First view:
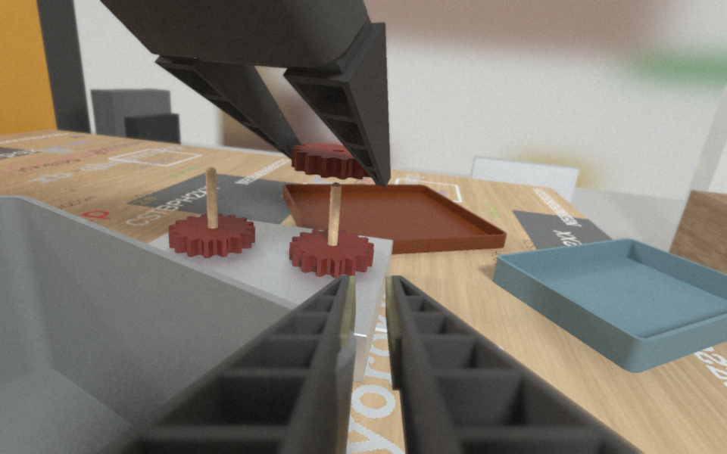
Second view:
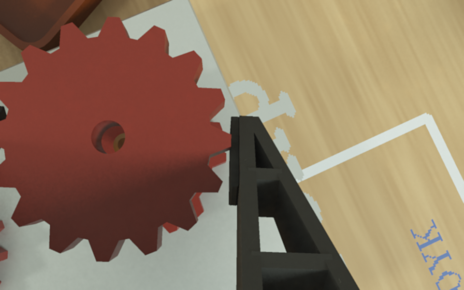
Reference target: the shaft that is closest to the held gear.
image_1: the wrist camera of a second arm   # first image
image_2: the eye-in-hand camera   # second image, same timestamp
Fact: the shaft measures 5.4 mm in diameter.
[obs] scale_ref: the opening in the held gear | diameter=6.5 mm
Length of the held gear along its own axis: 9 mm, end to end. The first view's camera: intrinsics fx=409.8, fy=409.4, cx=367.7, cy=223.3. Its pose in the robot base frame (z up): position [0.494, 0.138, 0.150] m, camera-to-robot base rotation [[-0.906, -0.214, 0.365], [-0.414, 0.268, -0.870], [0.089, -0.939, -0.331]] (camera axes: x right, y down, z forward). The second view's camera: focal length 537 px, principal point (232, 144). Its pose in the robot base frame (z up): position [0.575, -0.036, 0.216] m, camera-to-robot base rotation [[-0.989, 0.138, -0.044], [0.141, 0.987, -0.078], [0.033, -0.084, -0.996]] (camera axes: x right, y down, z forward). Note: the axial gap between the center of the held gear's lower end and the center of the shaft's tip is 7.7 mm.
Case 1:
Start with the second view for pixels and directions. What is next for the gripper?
It's lined up and straight, so slide it straight on.
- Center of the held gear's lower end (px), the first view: (337, 168)
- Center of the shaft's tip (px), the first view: (336, 183)
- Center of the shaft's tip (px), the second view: (124, 144)
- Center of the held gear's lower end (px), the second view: (117, 141)
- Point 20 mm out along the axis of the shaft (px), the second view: (106, 135)
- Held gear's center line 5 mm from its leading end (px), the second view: (112, 139)
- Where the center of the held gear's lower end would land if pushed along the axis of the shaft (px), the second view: (123, 144)
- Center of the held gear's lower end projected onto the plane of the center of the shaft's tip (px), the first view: (336, 183)
